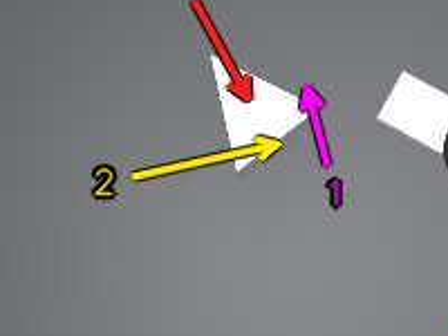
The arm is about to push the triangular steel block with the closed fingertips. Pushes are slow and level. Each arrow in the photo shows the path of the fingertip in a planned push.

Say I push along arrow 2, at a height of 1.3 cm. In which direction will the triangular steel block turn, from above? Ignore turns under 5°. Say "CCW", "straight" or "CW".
CCW
